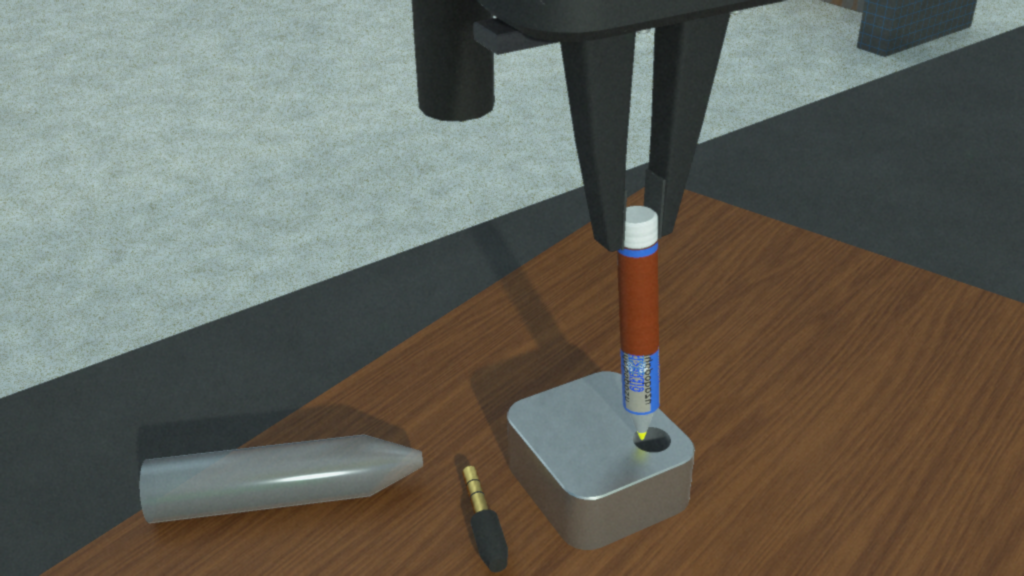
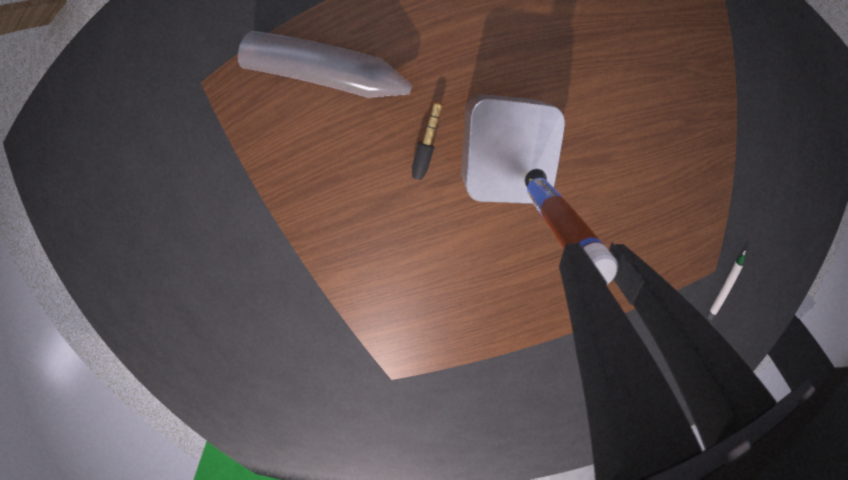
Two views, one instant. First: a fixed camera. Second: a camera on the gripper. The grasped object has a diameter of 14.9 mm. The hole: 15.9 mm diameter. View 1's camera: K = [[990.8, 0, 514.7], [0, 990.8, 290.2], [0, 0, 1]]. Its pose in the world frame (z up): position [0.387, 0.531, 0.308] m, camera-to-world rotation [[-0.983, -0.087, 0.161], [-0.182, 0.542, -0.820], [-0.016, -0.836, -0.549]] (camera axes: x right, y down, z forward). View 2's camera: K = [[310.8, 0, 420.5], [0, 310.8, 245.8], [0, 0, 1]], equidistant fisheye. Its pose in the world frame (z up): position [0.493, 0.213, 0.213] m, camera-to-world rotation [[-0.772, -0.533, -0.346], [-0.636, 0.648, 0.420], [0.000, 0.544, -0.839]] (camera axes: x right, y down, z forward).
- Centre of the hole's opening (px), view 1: (651, 439)
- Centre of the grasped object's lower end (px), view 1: (642, 438)
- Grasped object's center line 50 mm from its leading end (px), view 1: (639, 339)
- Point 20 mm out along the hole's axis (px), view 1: (654, 402)
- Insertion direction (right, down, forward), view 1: [0.02, 0.84, 0.55]
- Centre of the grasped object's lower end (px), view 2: (530, 179)
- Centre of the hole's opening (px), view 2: (535, 179)
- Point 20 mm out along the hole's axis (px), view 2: (546, 192)
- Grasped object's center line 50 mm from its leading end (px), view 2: (555, 211)
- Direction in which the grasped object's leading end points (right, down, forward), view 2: [0.06, -0.50, 0.86]
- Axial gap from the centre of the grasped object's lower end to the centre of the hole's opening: 2.3 mm
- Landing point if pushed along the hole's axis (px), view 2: (529, 178)
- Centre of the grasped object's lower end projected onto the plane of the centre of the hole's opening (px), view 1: (641, 442)
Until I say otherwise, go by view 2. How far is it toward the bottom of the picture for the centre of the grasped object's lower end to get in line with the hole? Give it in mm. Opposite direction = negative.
0.7
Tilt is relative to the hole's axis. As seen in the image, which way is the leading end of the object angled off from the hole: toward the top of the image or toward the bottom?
bottom
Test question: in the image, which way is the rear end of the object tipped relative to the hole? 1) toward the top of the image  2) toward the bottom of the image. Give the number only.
1
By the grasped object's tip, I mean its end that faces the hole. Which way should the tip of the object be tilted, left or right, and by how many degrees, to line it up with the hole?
Left, 3 degrees
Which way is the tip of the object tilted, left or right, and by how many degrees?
Right, 3 degrees
